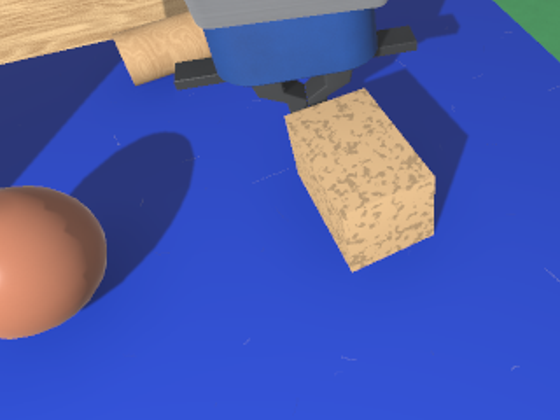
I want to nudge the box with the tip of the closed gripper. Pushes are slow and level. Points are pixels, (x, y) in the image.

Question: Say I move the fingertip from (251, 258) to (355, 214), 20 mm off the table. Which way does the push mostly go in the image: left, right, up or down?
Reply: right

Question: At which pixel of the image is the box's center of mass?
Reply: (358, 175)

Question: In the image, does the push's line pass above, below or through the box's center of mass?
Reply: Below it

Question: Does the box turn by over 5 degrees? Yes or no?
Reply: Yes
